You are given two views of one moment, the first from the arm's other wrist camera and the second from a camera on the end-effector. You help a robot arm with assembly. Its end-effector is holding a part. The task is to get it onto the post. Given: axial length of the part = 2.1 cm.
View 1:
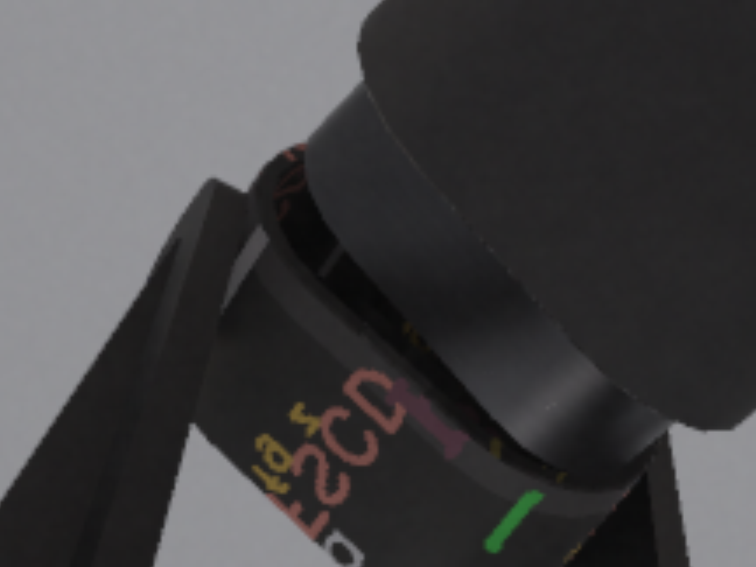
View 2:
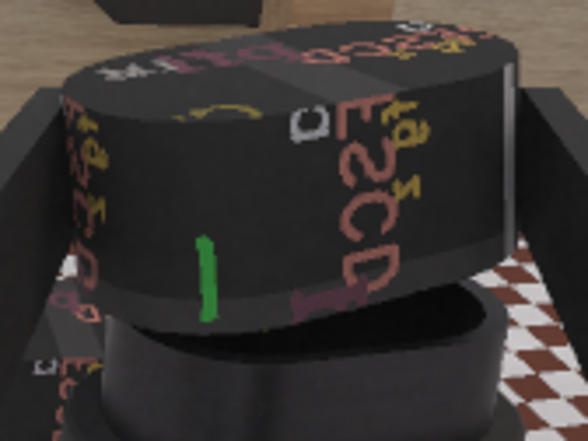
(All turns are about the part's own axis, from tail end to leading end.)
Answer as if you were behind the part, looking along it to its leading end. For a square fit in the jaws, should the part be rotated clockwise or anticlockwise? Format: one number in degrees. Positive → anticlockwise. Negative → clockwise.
-29
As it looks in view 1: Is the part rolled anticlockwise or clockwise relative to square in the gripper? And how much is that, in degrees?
29° clockwise
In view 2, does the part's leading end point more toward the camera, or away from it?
away
